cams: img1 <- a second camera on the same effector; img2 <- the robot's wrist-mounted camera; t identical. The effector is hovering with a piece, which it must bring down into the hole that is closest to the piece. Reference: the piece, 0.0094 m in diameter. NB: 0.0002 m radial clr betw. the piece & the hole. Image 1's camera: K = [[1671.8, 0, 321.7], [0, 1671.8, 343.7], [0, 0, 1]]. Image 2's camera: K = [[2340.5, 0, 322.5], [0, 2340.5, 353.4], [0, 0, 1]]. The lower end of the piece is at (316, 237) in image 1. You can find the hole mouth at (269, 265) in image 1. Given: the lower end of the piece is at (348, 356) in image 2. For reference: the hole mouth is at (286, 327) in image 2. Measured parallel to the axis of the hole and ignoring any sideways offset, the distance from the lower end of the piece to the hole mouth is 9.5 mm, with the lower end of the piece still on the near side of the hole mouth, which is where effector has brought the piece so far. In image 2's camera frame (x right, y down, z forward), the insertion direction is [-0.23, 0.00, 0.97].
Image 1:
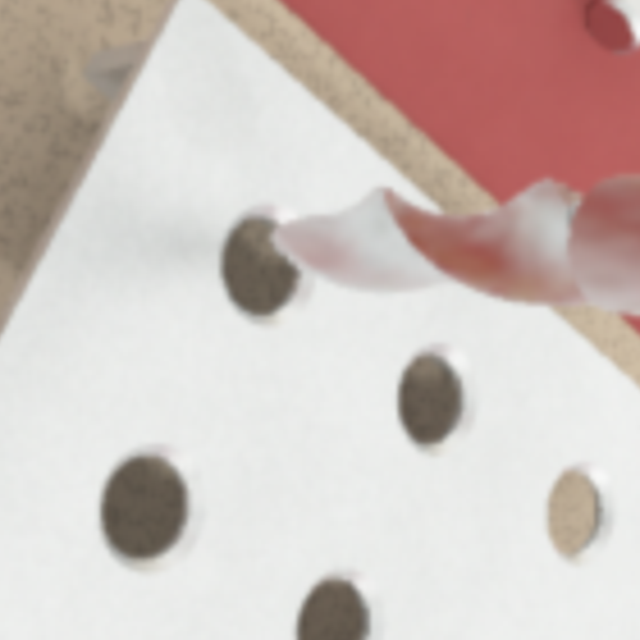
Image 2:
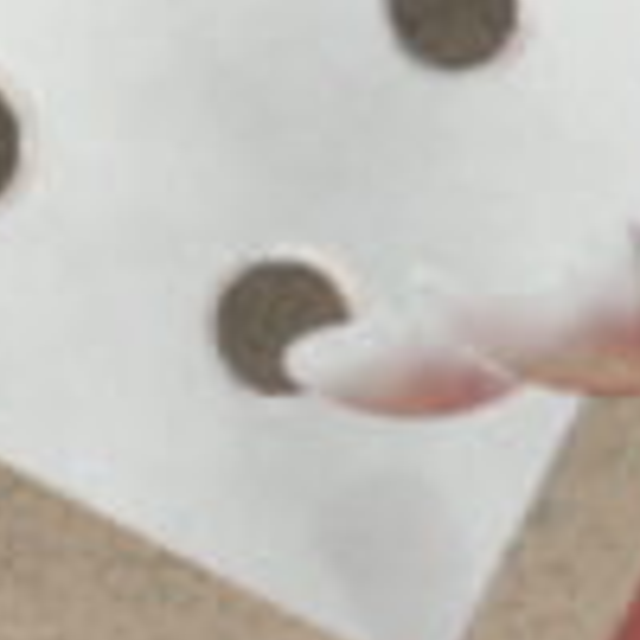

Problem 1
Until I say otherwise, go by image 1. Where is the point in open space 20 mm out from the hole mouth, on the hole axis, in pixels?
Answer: (410, 257)
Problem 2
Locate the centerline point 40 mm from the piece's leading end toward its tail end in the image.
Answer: (589, 244)
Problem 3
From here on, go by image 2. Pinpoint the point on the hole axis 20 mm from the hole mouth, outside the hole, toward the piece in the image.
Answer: (357, 322)
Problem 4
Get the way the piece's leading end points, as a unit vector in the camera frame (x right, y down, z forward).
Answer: [-0.41, 0.08, 0.91]
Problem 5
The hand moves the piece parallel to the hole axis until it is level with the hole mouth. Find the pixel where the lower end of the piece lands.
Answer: (315, 357)
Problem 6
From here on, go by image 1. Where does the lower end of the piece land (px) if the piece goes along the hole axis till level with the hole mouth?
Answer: (253, 242)
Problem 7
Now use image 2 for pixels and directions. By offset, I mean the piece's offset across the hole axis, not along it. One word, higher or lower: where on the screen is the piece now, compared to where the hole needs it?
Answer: lower
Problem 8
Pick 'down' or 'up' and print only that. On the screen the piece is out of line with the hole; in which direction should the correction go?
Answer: up
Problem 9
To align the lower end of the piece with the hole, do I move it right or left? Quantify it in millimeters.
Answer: Left, 2.0 mm
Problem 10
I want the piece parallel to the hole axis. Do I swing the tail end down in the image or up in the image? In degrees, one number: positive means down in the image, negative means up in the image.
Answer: 4
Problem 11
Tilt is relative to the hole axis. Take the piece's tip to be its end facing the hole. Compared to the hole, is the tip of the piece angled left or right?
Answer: Left.
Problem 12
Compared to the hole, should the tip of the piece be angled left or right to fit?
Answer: Right.
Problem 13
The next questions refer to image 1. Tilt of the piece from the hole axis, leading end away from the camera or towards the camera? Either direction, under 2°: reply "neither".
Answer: Away
